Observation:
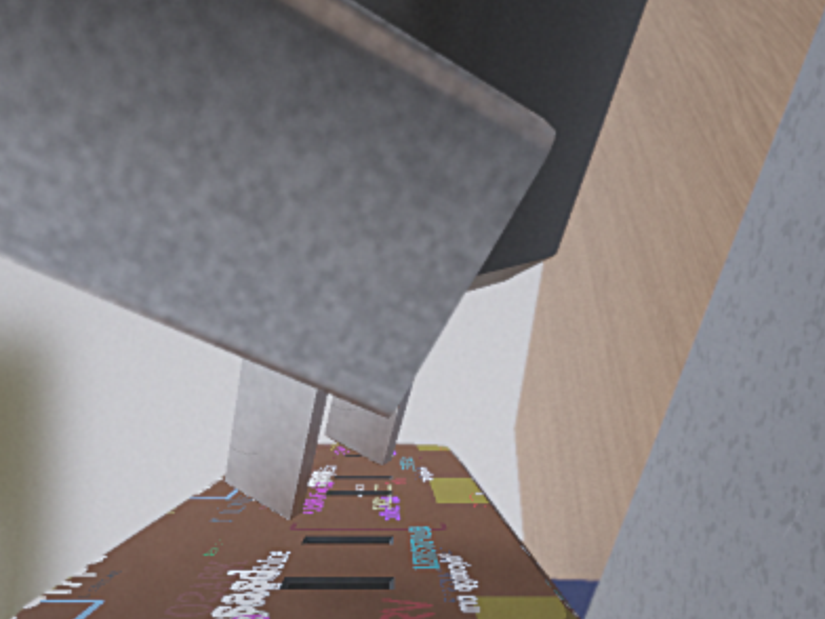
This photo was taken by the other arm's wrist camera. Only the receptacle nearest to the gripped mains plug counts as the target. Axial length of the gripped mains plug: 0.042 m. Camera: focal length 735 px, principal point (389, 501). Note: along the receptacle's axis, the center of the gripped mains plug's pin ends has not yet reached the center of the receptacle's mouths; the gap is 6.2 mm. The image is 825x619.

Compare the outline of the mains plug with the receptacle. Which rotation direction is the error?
Clockwise
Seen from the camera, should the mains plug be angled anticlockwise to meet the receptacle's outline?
Yes
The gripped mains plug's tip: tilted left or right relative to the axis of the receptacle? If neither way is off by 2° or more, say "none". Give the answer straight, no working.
left
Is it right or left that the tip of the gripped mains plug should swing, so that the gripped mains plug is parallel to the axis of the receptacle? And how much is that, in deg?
12° right
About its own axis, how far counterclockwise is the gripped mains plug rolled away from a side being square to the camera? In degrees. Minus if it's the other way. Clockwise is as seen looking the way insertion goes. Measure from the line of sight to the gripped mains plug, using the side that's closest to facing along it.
-31
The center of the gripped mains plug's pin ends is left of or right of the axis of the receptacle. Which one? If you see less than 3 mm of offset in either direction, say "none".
none
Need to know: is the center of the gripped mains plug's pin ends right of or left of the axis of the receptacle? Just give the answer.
left
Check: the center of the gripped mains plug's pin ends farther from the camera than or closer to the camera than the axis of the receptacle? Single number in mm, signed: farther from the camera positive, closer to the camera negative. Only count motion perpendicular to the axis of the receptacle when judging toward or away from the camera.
+3.6
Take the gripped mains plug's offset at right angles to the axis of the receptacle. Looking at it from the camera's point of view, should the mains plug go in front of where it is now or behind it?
front
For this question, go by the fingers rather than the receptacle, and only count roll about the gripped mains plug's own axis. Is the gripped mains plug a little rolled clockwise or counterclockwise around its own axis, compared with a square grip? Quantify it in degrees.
33° clockwise
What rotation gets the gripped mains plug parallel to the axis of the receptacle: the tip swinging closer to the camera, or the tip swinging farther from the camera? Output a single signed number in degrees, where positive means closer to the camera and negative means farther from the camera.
+23
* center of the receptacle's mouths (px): (343, 559)
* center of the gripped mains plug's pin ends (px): (313, 473)
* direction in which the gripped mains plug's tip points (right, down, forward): [-0.24, 0.82, 0.52]
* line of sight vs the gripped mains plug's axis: 59°
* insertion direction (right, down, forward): [0.00, 0.98, 0.18]
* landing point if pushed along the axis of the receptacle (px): (314, 548)
